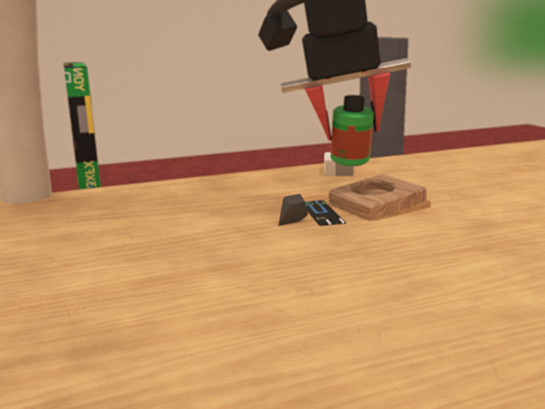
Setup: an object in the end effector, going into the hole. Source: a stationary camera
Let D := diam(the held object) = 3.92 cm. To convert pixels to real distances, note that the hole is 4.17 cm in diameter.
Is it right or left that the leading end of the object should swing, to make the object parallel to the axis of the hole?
right
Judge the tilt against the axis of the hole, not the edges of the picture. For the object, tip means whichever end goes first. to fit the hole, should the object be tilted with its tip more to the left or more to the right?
right
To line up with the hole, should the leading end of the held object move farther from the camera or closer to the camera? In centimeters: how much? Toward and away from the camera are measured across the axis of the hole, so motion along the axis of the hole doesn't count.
Can't tell exactly from this view: somewhere between 1.40 cm closer and 0.10 cm closer. A closer look or another angle would help.
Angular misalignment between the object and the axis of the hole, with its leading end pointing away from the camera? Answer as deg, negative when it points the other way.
4
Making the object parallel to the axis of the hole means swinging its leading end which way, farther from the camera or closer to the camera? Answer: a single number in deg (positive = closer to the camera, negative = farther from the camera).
4
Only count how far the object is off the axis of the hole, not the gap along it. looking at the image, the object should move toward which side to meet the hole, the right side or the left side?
the right side
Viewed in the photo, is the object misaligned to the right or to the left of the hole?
Left
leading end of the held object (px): [349, 159]
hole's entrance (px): [372, 187]
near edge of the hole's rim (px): [373, 194]
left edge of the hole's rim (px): [352, 188]
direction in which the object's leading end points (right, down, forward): [-0.02, 0.91, 0.42]
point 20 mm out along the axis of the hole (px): [372, 168]
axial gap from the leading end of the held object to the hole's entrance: 2.80 cm
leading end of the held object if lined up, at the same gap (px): [371, 160]
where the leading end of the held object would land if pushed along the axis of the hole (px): [351, 186]
